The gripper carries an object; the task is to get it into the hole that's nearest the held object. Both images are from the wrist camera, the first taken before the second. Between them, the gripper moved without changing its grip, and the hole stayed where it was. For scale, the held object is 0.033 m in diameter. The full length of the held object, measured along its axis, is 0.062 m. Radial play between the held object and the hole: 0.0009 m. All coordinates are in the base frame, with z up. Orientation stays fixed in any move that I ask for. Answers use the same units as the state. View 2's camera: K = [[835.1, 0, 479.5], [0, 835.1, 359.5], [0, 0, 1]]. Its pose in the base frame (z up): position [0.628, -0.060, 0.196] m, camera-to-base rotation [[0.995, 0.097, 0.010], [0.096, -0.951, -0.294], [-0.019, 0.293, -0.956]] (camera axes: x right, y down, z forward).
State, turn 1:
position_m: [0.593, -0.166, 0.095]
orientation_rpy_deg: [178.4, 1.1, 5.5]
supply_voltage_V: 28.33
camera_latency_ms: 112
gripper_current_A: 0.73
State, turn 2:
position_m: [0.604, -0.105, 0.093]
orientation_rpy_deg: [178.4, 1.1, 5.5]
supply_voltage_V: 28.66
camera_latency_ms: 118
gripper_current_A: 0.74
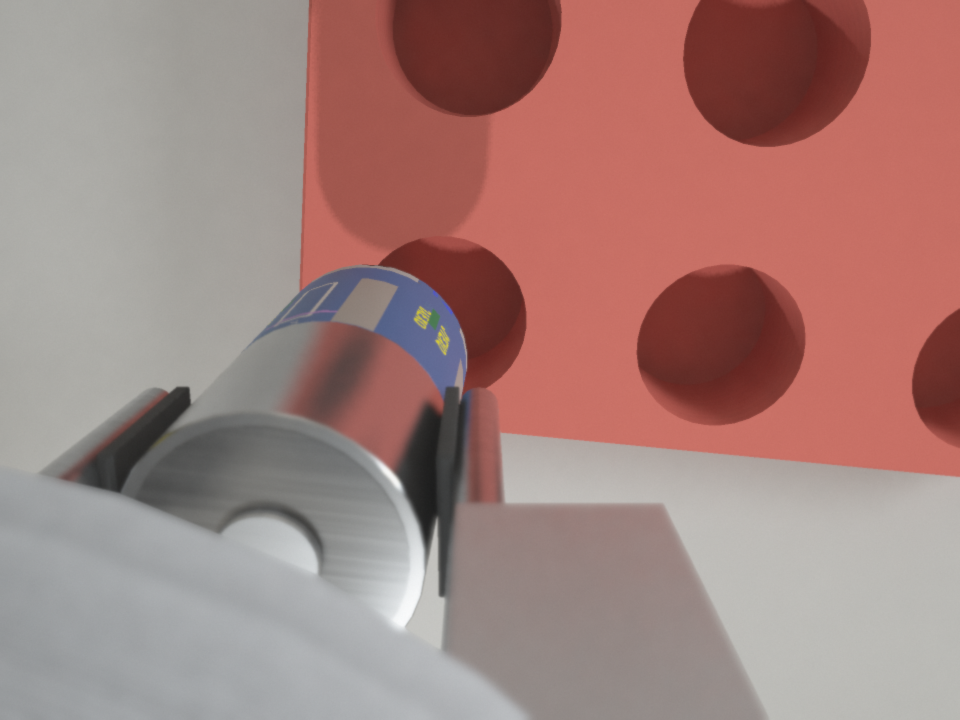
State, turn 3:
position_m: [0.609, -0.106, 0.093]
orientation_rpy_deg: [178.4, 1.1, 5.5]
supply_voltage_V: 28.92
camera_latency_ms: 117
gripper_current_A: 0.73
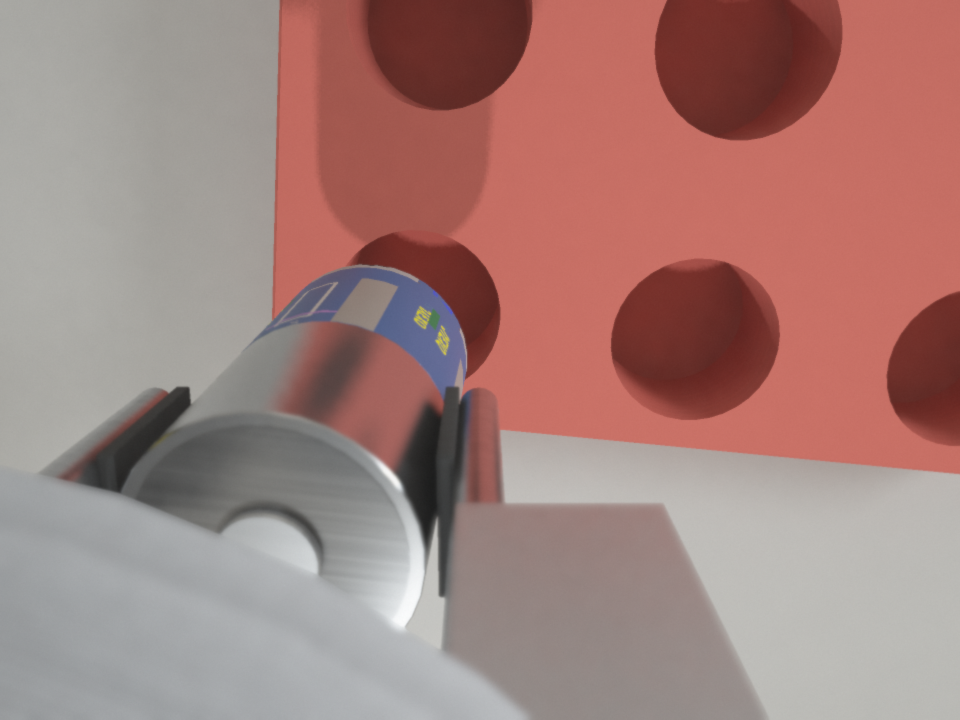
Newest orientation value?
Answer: [178.4, 1.1, 5.5]
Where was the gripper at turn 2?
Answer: [0.604, -0.105, 0.093]
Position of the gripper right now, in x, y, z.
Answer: [0.609, -0.106, 0.093]
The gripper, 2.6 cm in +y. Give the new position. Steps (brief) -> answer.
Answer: Now at [0.609, -0.106, 0.093]
Move by [0.000, 0.026, 0.000]
x: 0.609 + 0.000 = 0.609
y: -0.106 + 0.026 = -0.080
z: 0.093 + 0.000 = 0.093
=> [0.609, -0.080, 0.093]
